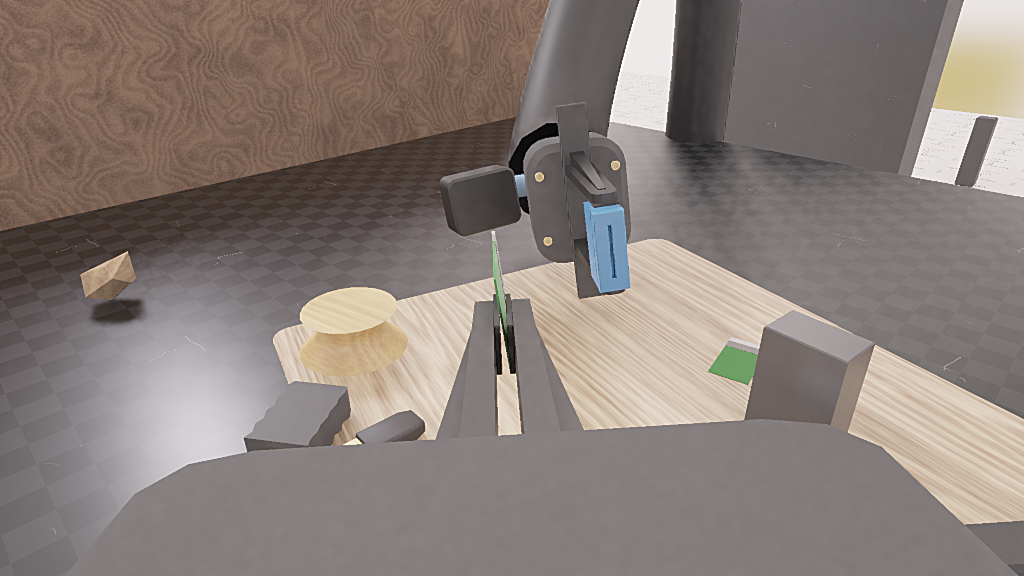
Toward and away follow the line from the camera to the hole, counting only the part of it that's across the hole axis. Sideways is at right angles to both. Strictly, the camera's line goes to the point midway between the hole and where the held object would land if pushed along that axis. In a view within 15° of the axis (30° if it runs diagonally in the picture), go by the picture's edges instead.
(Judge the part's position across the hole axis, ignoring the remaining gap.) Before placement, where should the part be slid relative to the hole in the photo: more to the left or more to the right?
It should be slid more to the right.
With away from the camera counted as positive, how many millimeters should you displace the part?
31 mm
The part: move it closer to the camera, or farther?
Farther
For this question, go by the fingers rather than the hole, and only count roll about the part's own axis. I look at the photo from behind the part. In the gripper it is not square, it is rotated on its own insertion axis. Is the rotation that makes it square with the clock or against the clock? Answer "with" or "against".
with
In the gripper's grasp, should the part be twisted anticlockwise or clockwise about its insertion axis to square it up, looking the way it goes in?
Clockwise
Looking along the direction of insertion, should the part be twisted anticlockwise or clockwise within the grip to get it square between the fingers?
clockwise
